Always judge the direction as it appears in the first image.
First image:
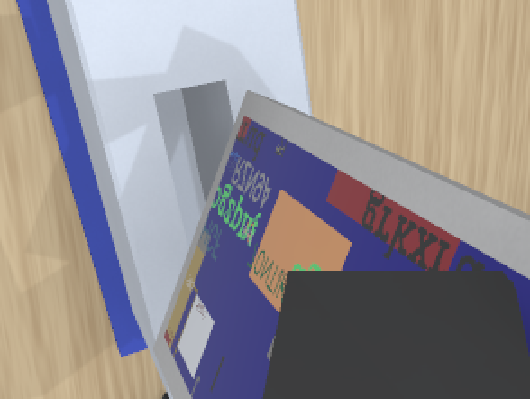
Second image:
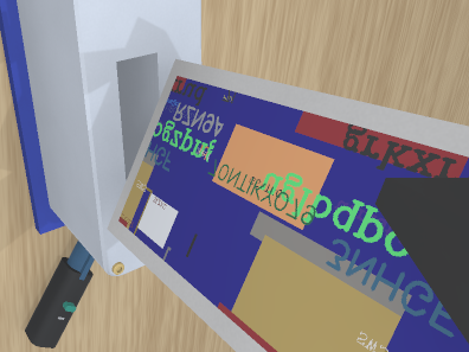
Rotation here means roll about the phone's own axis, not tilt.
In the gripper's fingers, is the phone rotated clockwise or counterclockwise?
clockwise
